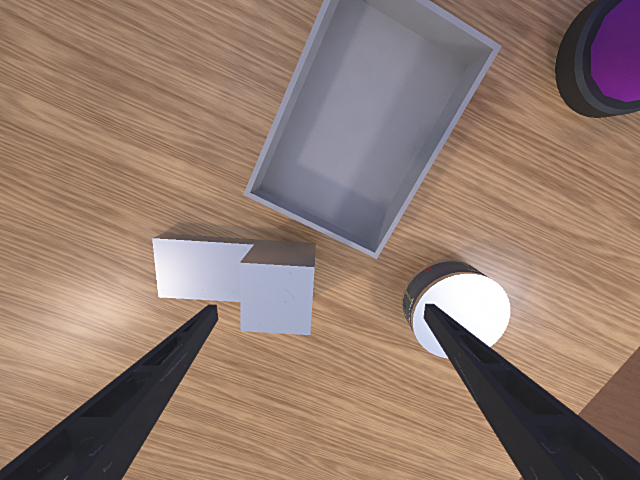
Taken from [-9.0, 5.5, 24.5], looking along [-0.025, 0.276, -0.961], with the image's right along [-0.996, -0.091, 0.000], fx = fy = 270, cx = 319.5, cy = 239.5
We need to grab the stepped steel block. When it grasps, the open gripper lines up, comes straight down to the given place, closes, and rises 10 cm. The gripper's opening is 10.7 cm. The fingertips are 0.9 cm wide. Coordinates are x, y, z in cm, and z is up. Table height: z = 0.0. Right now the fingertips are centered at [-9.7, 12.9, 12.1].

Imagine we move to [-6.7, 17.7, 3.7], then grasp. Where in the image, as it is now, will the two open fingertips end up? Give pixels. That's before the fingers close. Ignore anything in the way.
[219, 307] and [343, 306]

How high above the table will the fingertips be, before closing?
3.7 cm

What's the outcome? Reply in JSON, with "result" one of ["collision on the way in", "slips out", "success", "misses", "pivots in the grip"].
{"result": "pivots in the grip"}
